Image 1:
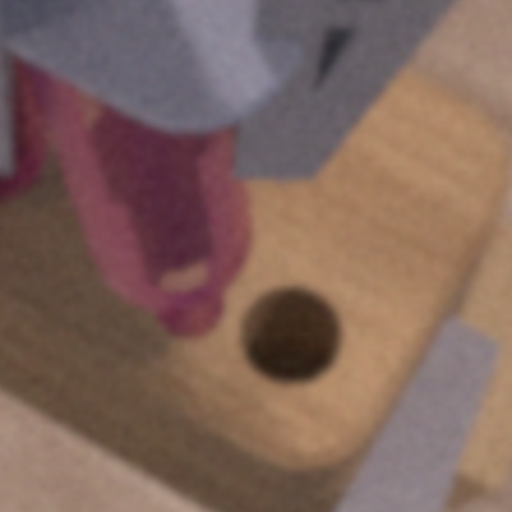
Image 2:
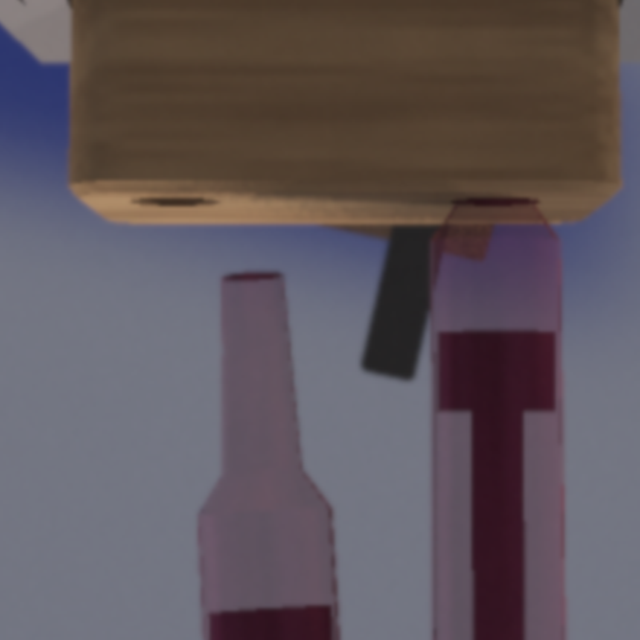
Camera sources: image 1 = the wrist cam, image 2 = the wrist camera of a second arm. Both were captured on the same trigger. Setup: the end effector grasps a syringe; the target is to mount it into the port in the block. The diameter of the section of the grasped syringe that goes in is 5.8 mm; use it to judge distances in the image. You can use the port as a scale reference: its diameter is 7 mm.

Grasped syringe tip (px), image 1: [189, 305]
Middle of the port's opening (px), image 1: [291, 335]
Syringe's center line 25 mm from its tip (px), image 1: [162, 195]
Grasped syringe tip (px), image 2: [252, 276]
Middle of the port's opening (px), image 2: [174, 201]
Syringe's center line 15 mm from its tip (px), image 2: [263, 479]
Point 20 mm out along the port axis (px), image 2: [171, 466]
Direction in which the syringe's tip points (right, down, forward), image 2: [-0.06, -0.98, 0.20]
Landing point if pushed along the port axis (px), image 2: [252, 197]
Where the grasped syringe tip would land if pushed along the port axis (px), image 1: [187, 330]
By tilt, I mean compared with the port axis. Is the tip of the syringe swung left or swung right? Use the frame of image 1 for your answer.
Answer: It's swung right.
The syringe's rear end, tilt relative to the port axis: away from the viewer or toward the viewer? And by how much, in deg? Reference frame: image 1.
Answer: 3° toward
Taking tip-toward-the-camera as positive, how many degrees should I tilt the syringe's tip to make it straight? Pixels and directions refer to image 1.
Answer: 3 degrees
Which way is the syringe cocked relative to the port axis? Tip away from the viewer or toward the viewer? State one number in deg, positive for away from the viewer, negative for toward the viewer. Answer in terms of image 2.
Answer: +5
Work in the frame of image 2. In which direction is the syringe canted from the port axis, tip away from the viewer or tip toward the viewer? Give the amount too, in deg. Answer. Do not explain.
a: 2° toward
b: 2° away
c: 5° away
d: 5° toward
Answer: c
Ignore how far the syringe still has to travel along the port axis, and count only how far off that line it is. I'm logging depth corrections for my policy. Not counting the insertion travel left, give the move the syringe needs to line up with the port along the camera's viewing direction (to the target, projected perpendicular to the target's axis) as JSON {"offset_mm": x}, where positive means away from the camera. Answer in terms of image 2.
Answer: {"offset_mm": 3.6}
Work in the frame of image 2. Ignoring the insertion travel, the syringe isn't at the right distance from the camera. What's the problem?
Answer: It's too close to the camera.
